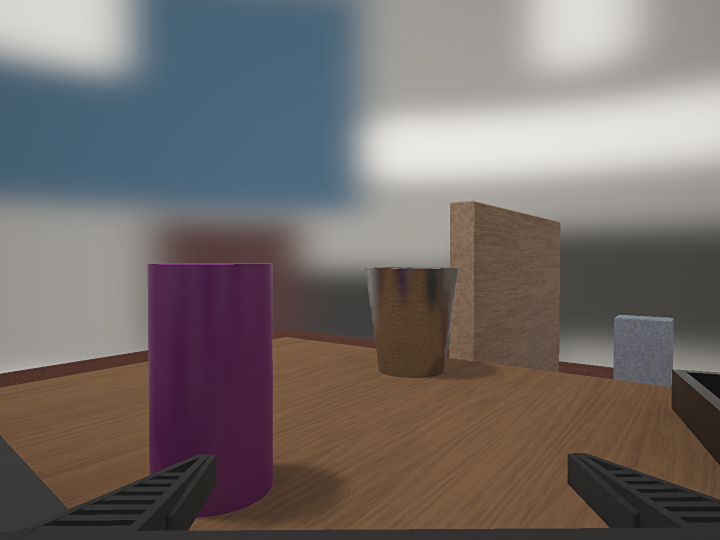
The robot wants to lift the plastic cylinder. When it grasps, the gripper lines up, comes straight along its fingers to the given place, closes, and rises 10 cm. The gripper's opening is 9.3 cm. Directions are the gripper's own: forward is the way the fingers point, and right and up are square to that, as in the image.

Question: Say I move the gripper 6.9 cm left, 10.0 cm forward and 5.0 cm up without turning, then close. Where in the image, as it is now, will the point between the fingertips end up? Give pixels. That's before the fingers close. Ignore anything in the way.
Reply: (229, 271)

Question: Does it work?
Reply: Yes
